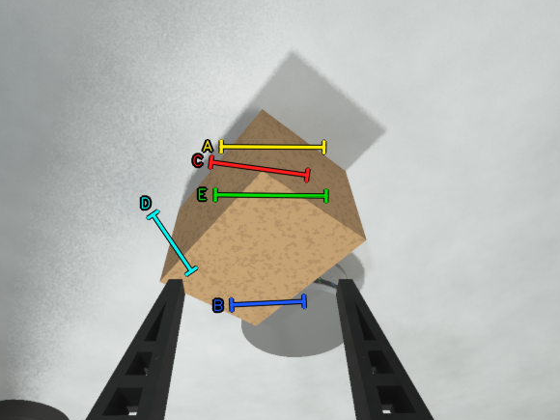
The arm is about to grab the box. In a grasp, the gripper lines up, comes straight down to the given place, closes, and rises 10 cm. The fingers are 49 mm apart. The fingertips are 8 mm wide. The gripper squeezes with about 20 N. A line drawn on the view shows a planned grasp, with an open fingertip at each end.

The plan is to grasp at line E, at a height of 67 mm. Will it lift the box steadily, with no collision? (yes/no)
no
